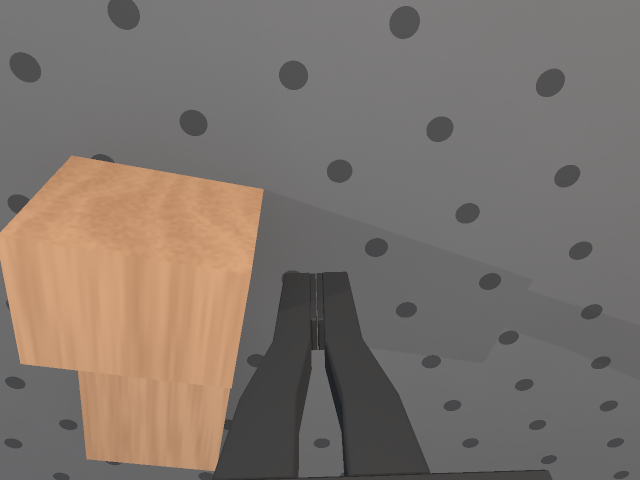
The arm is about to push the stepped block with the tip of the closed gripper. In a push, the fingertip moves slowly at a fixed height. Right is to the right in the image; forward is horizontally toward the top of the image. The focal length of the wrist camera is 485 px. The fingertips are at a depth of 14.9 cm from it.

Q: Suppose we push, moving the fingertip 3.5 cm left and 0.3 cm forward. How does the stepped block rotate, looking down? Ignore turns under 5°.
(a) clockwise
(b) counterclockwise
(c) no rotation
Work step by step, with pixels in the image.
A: The push goes from (316, 288) to (200, 283).
In the image, it goes mostly left.
The center of mass is at (153, 319). Projected to the push's height, it's at (148, 335).
The push's line passes above the center of mass.
Pushing left, above the center of mass, turns it counterclockwise.
Answer: b
